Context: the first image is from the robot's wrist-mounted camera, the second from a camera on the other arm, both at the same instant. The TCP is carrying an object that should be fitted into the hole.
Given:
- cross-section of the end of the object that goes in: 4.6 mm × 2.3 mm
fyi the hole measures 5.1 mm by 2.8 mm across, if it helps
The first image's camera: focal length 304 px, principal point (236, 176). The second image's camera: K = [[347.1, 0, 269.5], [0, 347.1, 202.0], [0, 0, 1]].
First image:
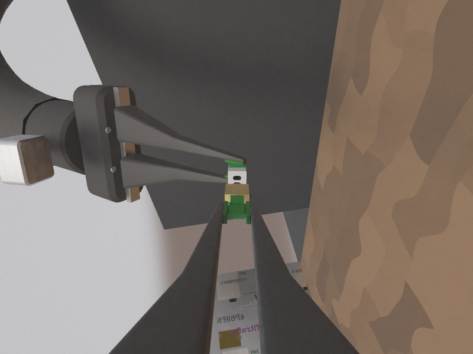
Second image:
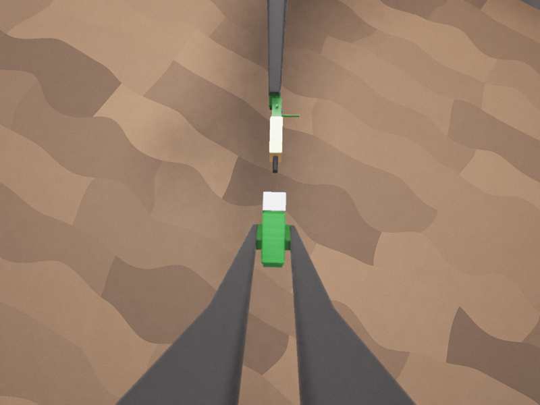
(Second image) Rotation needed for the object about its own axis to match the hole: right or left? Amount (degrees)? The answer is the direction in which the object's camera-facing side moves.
Unclear from this view: probably between 5° left and 28° right. A closer look or another angle would help.
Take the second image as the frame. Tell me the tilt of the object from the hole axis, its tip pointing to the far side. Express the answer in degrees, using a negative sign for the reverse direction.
0
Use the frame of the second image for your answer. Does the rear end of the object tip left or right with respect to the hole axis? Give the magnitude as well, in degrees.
0°
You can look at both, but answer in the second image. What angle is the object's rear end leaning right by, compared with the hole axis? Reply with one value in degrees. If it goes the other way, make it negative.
0
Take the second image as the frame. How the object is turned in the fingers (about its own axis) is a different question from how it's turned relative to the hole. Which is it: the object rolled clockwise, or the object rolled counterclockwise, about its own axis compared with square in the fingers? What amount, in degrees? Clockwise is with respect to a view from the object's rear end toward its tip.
Hard to tell from this view: somewhere between 16° clockwise and 17° counterclockwise. I'd look again from closer, or from another side.
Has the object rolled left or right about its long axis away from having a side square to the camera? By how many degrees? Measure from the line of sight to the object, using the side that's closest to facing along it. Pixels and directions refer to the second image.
Hard to tell from this view: somewhere between 11° left and 33° right. I'd look again from closer, or from another side.
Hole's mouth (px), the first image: (237, 178)
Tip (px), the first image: (237, 184)
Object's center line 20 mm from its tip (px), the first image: (236, 197)
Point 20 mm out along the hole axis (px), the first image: (237, 189)
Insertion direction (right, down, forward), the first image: [0.01, -0.33, 0.94]
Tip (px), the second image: (275, 171)
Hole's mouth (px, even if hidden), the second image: (274, 195)
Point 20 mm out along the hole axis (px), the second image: (275, 151)
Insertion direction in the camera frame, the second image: [-0.03, 0.98, -0.21]
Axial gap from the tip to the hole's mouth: 10.7 mm
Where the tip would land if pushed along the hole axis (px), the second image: (274, 195)
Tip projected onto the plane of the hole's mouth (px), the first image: (237, 178)
